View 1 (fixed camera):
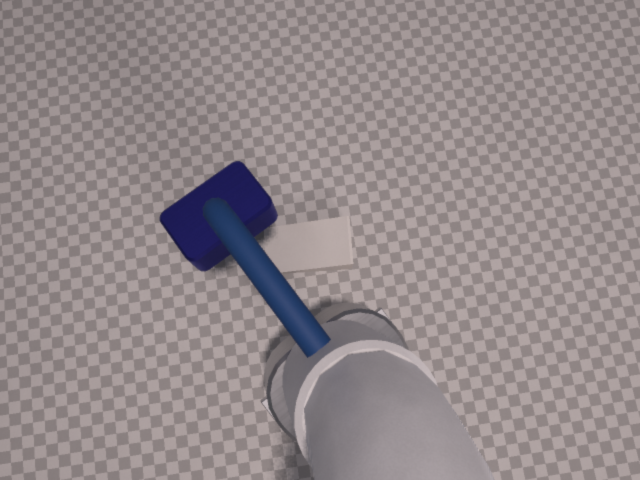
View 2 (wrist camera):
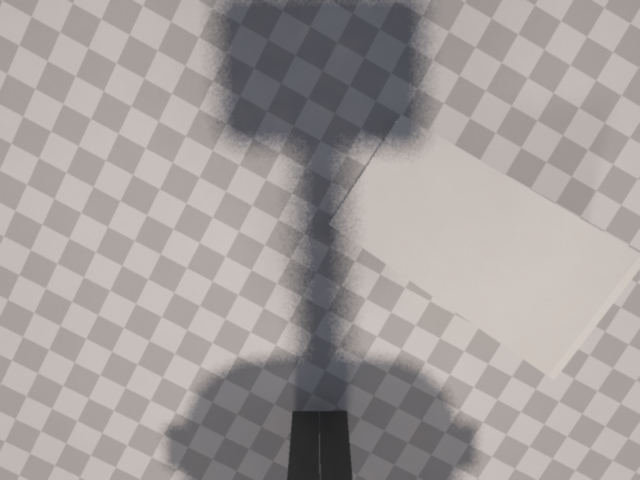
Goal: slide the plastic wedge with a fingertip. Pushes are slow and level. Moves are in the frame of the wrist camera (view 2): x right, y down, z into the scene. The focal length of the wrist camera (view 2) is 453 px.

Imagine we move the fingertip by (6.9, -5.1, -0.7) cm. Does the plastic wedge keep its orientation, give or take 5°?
No.

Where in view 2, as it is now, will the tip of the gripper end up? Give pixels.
(558, 265)

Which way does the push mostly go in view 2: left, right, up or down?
right

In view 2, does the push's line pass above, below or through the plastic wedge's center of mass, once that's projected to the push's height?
Below it
